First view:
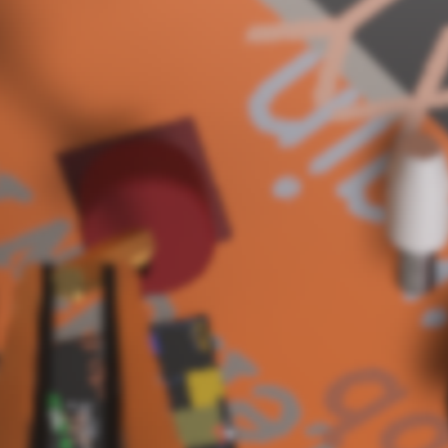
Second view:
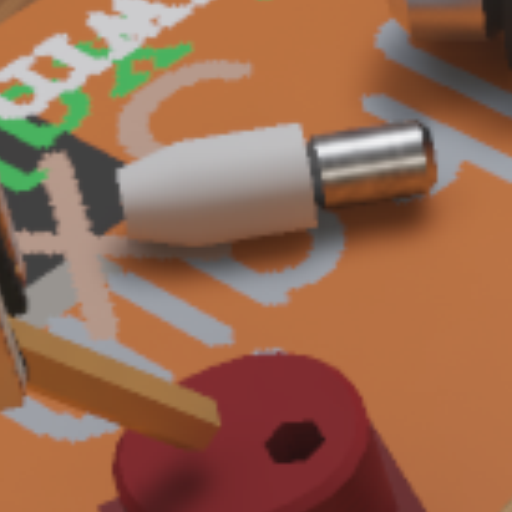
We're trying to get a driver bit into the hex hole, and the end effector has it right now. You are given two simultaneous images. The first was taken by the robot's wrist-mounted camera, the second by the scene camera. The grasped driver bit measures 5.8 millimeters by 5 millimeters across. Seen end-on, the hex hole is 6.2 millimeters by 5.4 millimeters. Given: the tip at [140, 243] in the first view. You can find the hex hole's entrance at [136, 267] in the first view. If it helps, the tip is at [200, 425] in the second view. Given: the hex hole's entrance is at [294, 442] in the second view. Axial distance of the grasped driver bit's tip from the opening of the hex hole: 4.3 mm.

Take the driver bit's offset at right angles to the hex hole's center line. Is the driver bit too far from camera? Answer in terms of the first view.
No
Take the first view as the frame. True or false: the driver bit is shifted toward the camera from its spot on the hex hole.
True
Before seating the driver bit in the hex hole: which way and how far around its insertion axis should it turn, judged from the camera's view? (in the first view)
counterclockwise 18°
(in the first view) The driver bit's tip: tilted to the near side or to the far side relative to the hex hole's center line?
Far side
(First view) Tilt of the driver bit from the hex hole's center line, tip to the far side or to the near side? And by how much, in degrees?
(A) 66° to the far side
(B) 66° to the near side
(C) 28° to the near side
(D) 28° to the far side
D
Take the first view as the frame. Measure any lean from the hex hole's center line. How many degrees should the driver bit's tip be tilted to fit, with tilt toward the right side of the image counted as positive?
-18°
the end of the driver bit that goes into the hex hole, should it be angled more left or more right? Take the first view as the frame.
left
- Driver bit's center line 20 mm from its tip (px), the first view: [102, 263]
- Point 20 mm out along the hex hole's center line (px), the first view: [140, 346]
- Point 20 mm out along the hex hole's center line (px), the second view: [242, 292]
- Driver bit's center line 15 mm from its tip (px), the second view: [98, 385]
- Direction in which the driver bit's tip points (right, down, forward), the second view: [0.53, 0.23, 0.82]
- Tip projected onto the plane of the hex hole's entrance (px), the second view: [211, 456]
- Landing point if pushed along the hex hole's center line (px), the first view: [139, 228]
